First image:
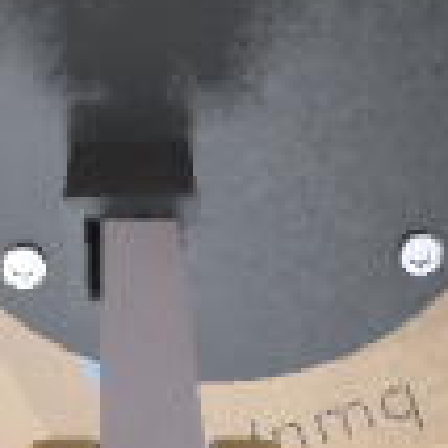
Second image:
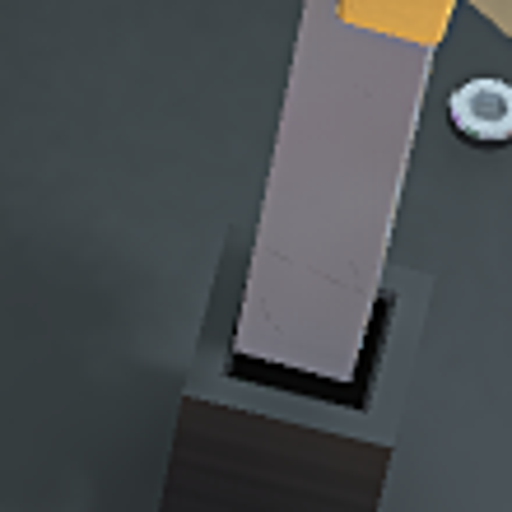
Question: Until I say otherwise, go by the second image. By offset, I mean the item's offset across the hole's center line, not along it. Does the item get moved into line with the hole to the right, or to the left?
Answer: right
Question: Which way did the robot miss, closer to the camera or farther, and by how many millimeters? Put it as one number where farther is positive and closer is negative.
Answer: +1 mm
